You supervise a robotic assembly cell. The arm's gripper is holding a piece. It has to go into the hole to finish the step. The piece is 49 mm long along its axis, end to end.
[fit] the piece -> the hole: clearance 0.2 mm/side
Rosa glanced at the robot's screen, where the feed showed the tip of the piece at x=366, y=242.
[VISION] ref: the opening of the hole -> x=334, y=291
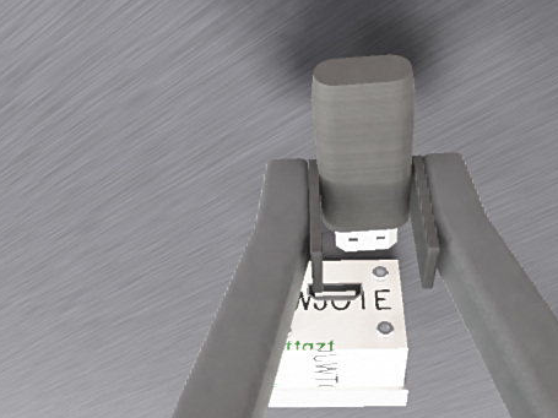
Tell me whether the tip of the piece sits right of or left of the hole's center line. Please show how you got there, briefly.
Tip at x=366, y=242, hole at x=334, y=291
Gap along the axis ≈ 32.4 mm
Pushed straight in, it lands at x=363, y=321
Its miss has a component of 28.6 px right
Scale that way ≈ 3.66 px/mm
Offset = 28.6 / 3.66 = 7.8 mm
So: right
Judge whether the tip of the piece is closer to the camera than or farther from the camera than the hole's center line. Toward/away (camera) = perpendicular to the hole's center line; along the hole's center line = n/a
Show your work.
Tip at x=366, y=242, hole at x=334, y=291
Gap along the axis ≈ 32.4 mm
Pushed straight in, it lands at x=363, y=321
Its miss has a component of 29.0 px closer to the camera
Scale that way ≈ 3.02 px/mm
Offset = 29.0 / 3.02 = 9.6 mm
So: closer
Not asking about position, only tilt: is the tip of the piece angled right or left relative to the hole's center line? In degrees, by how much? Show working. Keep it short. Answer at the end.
Tip at x=366, y=242
30 mm back along its center line: x=364, y=149
If it were straight, that would be at x=370, y=145
The difference has a component of 6.5 px left
At about 4.99 px/mm, that's 6.5 / 4.99 = 1.3 mm
Its rear end leans asin(1.3 / 30) = 2° that way, so its tip points right
So: 2° right
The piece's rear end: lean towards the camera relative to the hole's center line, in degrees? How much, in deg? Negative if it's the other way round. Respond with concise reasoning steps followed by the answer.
Tip at x=366, y=242
30 mm back along its center line: x=364, y=149
If it were straight, that would be at x=370, y=145
The difference has a component of 3.6 px closer to the camera
At about 3.28 px/mm, that's 3.6 / 3.28 = 1.1 mm
Its rear end leans asin(1.1 / 30) = 2° that way, so its tip points farther from the camera
So: 2
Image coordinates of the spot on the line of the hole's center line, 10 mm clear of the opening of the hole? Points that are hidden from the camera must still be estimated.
x=334, y=269
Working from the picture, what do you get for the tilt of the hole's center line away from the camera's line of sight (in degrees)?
37
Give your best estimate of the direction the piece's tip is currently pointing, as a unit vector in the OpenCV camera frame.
[0.07, 0.67, 0.74]
